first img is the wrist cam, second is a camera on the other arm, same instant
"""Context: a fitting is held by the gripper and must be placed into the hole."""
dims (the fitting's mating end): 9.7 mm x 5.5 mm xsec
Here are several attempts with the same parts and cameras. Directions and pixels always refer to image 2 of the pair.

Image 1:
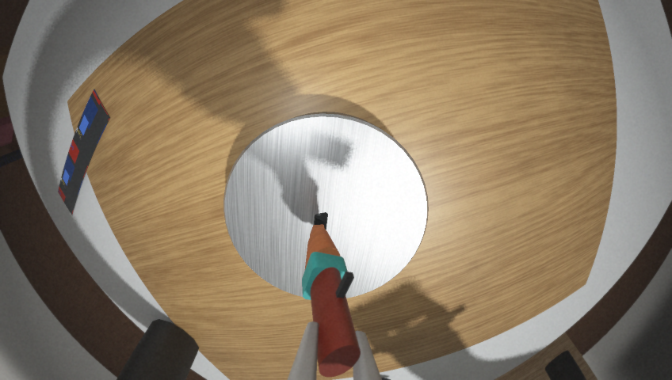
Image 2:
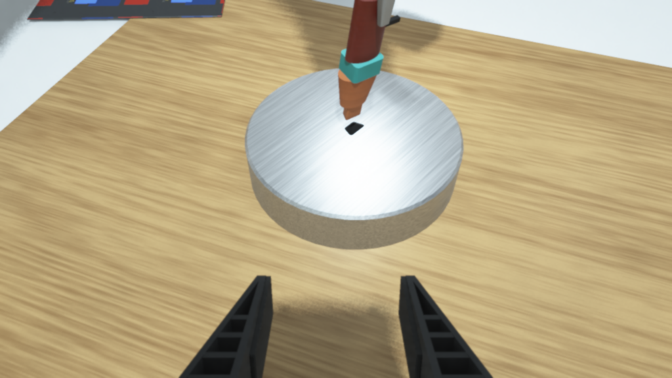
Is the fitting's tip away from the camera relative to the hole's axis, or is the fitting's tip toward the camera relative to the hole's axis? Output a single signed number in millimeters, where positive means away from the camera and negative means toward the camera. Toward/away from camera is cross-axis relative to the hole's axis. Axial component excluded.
0
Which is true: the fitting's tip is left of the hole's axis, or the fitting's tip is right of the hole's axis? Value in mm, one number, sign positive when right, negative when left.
-2
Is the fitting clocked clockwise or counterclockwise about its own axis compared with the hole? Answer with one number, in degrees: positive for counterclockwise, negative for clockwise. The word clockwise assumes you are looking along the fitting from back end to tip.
-12.3

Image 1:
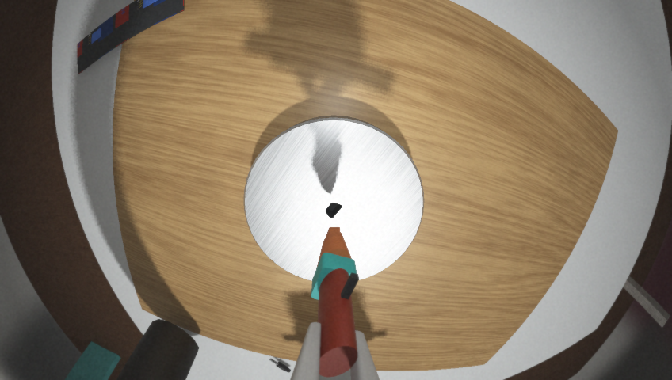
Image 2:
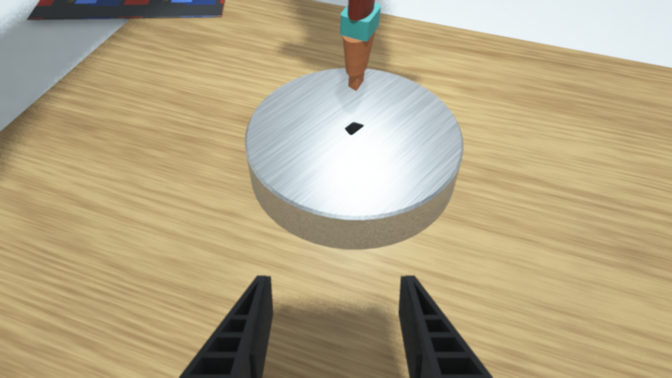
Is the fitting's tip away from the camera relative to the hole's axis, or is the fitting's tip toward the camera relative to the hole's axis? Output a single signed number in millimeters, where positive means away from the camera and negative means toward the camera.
0
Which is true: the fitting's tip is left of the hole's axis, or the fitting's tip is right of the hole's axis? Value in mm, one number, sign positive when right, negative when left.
0
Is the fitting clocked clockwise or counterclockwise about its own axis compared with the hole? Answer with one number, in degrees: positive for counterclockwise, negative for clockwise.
18.3
